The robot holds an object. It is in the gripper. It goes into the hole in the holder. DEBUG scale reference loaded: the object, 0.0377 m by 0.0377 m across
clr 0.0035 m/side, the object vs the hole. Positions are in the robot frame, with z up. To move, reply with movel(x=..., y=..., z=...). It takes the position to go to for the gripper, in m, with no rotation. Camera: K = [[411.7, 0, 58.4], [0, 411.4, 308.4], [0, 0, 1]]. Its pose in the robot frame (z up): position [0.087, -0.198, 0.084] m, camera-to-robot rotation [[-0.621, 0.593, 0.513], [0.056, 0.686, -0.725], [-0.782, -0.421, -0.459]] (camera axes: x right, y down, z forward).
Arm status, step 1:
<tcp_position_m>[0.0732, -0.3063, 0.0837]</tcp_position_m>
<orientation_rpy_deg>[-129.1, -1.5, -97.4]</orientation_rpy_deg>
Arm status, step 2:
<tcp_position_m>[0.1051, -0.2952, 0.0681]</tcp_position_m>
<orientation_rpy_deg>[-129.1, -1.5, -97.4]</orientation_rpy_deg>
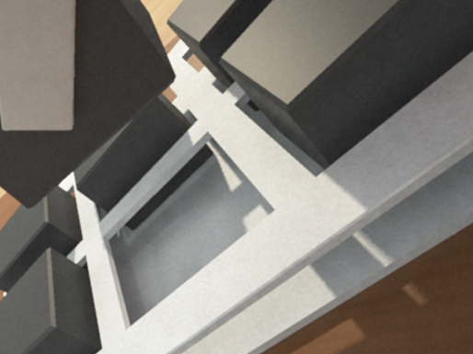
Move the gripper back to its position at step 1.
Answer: movel(x=0.0732, y=-0.3063, z=0.0837)
